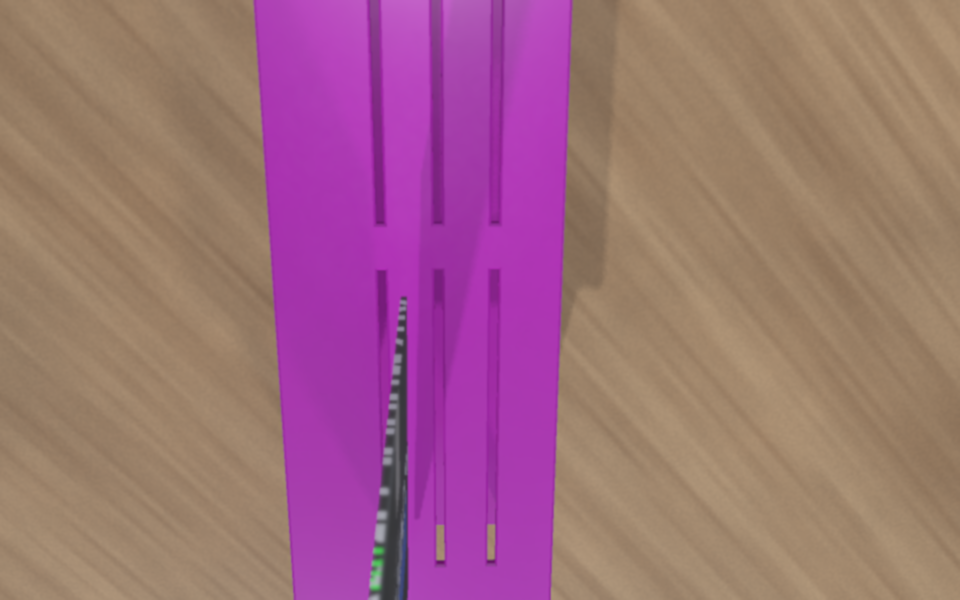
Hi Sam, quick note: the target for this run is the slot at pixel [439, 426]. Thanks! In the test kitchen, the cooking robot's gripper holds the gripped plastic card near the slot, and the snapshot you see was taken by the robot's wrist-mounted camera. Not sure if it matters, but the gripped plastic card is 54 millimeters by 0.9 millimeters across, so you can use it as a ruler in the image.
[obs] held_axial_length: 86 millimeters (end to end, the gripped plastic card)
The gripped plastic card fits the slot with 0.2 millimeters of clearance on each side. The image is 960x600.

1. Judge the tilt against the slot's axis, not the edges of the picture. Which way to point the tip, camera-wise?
Away from the camera.
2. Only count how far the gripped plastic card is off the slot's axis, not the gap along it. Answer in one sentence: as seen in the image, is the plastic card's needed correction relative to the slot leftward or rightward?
Its needed correction is rightward.
